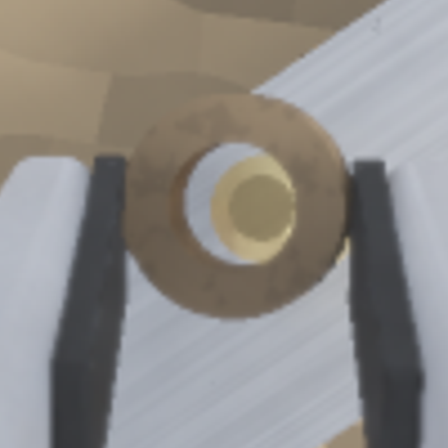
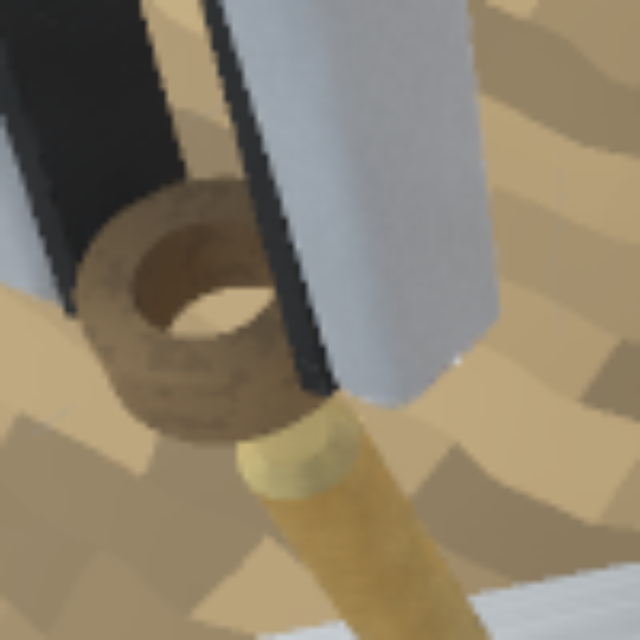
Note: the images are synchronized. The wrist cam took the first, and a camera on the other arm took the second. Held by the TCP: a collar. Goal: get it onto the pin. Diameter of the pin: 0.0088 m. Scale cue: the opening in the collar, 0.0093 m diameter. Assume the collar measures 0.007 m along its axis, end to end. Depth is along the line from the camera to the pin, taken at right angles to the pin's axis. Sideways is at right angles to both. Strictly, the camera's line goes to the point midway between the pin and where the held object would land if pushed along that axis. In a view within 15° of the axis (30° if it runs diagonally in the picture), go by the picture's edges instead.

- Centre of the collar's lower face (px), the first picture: (246, 202)
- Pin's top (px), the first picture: (261, 208)
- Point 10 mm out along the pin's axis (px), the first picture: (249, 202)
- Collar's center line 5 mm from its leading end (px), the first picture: (236, 205)
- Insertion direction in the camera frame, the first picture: [0.10, 0.01, 0.99]
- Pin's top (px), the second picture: (291, 432)
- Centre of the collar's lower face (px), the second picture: (235, 343)
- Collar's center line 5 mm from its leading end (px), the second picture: (215, 298)
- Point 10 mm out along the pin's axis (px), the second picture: (242, 356)
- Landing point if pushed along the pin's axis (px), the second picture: (293, 432)
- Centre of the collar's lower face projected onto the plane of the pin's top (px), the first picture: (260, 208)
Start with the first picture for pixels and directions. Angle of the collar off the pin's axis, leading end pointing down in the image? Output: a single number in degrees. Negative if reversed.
-5
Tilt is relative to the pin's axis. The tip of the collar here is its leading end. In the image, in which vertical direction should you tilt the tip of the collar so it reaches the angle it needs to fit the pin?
Down
